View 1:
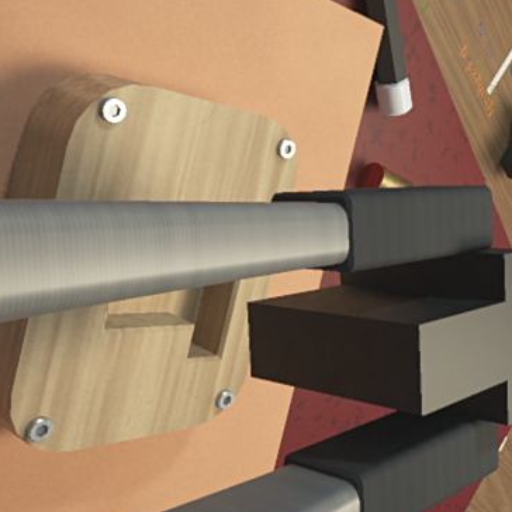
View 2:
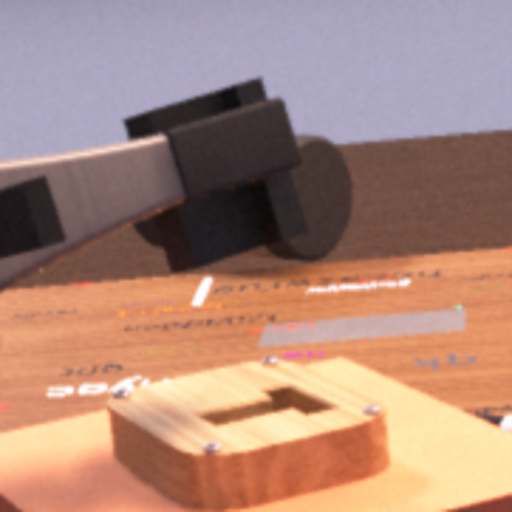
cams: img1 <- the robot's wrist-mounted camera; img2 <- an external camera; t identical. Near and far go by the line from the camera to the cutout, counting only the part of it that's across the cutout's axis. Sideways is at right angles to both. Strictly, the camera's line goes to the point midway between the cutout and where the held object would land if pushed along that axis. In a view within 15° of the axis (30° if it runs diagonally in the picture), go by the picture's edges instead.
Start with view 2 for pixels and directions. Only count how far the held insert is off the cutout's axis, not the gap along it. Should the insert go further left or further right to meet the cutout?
right
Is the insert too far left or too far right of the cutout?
left
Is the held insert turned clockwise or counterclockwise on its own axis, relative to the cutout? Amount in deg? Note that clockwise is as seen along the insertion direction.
Counterclockwise, 9 deg
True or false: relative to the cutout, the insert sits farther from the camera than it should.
True
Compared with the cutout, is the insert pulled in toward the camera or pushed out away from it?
Pushed out
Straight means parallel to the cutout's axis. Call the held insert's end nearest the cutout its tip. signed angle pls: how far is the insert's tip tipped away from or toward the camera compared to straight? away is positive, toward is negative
-9°
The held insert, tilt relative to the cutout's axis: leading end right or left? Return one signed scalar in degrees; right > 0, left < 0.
11
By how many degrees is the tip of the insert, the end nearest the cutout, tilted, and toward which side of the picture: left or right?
11° to the right
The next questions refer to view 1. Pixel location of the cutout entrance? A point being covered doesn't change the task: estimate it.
(178, 296)
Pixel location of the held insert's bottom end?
(315, 324)
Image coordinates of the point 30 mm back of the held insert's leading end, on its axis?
(450, 344)
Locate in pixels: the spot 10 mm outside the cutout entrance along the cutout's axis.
(213, 312)
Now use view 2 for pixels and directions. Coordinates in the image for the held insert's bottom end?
(232, 254)
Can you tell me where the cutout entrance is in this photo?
(260, 406)
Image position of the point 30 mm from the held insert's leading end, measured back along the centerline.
(192, 126)
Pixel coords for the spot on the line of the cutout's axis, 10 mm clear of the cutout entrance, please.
(255, 364)
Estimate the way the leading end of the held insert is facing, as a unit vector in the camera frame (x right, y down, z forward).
[0.29, 0.95, 0.14]
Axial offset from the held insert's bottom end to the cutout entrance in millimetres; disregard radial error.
34.7 mm
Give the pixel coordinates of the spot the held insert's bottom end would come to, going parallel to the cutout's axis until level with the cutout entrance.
(249, 401)
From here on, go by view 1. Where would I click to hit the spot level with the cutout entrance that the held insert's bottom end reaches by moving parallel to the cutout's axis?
(184, 268)
